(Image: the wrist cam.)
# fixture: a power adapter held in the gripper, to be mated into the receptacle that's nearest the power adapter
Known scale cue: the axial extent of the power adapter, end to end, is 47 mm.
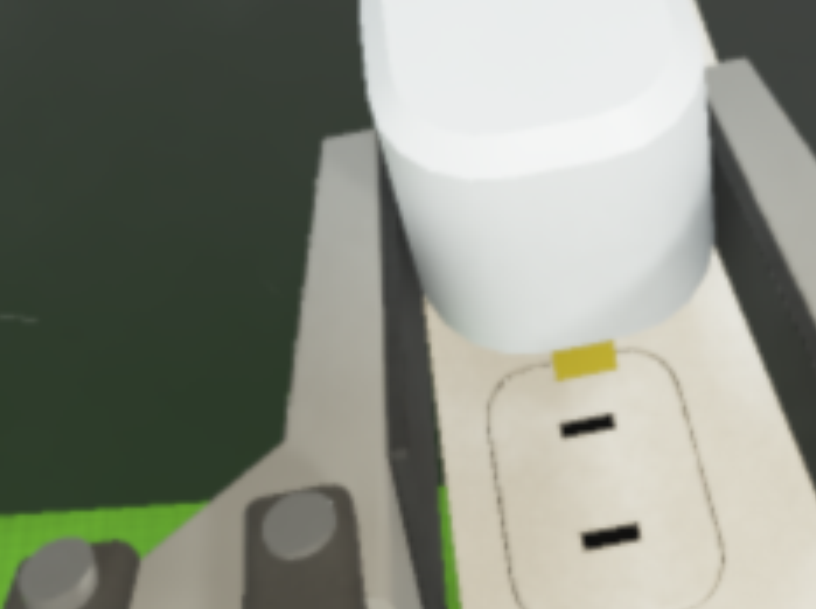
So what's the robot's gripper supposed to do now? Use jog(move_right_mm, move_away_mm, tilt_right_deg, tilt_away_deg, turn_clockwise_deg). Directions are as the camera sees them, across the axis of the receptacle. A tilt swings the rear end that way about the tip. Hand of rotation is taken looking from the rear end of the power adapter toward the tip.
jog(-0.3, -0.1, 0, 0, 0)
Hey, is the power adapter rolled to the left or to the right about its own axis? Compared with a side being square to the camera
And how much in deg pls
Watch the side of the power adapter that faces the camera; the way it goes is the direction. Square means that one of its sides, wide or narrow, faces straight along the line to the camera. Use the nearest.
2° right
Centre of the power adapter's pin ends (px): (573, 311)
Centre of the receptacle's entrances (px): (599, 479)
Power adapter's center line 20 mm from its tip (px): (553, 195)
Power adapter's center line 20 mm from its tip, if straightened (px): (553, 195)
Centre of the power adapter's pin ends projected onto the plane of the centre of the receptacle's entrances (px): (600, 478)
